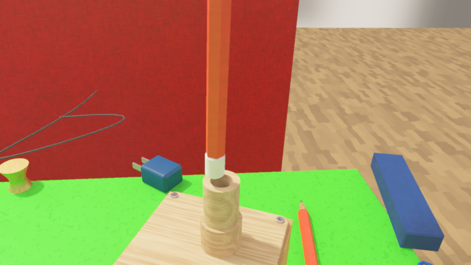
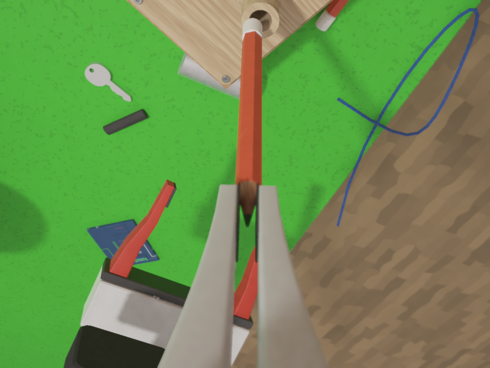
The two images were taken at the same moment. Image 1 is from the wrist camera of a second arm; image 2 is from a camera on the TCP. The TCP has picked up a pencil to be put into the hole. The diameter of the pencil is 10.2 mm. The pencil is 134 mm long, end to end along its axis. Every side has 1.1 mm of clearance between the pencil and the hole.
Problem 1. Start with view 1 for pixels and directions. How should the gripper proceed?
Tilt the pencil's back end 3° farther from the camera, pivoting on its leading end. Shift the pencil 3.6 mm right and 2.0 mm farther from the camera. Then guide it straight in.
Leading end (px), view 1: [214, 174]
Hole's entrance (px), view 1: [221, 180]
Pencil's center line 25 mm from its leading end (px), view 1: [215, 134]
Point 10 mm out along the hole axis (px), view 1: [221, 165]
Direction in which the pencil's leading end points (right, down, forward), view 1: [-0.05, 0.85, 0.53]
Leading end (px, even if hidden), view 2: [252, 26]
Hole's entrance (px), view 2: [260, 21]
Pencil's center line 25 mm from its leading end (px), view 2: [251, 52]
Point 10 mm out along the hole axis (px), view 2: [260, 29]
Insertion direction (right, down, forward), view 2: [0.02, -0.68, 0.73]
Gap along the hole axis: 5.8 mm
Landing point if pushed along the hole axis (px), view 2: [252, 21]
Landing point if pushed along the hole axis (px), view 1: [214, 182]
